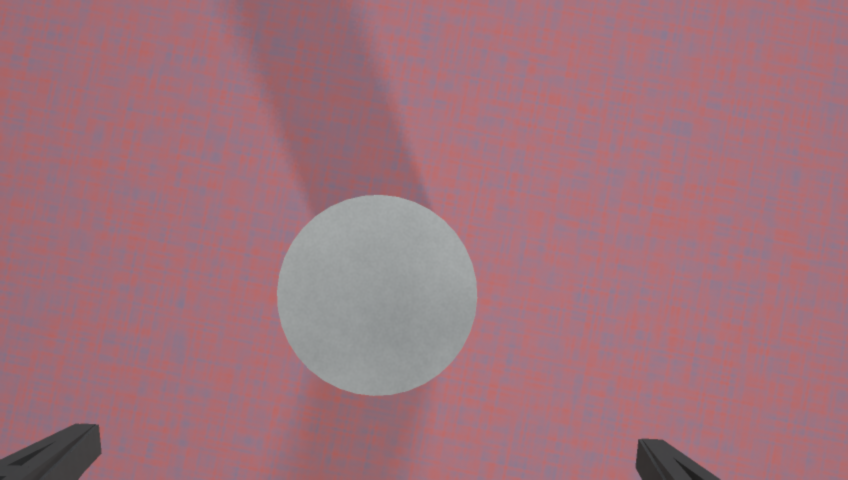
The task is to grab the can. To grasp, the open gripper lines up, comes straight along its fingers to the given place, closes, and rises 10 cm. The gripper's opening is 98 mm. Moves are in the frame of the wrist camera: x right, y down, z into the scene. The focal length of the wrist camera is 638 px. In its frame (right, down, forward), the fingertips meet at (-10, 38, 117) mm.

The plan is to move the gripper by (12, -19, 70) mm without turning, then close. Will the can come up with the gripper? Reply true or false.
true

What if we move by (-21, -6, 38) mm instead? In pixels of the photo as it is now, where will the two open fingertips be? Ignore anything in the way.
(94, 363) and (497, 374)
